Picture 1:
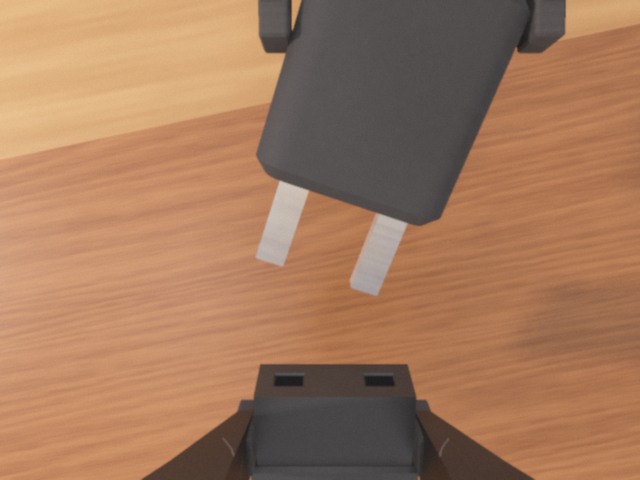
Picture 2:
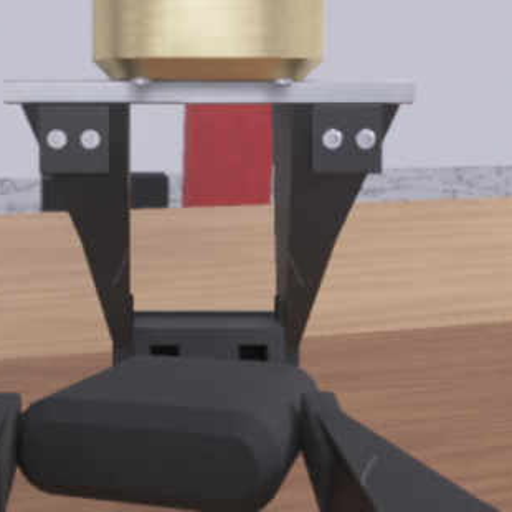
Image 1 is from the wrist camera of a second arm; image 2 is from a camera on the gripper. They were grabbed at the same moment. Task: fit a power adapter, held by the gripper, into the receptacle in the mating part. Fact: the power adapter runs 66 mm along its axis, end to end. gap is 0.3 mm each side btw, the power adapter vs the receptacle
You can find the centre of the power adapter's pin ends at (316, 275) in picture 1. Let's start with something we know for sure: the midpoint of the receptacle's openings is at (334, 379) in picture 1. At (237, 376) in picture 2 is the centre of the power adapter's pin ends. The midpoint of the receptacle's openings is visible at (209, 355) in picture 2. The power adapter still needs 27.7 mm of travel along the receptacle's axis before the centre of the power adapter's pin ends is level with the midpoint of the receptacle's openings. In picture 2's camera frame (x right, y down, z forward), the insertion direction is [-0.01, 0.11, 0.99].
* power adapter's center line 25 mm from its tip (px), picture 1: (355, 170)
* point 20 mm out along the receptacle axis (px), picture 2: (215, 370)
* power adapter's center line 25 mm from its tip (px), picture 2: (208, 400)
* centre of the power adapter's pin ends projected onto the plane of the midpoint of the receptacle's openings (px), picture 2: (225, 354)
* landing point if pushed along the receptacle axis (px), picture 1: (317, 379)
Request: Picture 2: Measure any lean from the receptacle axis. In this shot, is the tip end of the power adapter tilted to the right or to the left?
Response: It's tilted to the right.
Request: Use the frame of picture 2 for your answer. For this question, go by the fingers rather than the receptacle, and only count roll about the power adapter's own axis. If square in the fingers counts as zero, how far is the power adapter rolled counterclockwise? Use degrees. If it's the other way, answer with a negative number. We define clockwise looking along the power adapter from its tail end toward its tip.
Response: 0
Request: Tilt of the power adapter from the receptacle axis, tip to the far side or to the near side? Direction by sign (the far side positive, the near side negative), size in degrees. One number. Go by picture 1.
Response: 0
